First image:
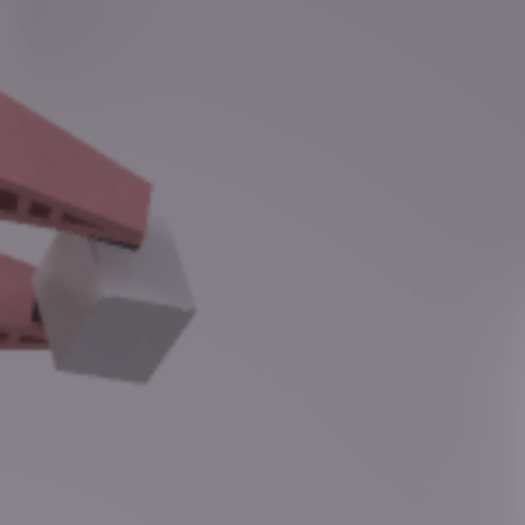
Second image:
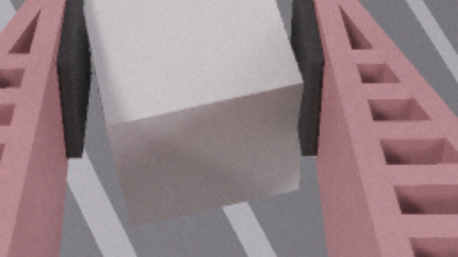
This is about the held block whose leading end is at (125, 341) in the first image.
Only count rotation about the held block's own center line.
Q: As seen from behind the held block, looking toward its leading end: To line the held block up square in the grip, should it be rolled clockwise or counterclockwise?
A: clockwise
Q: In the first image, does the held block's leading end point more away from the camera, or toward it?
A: toward
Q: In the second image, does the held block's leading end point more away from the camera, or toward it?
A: away
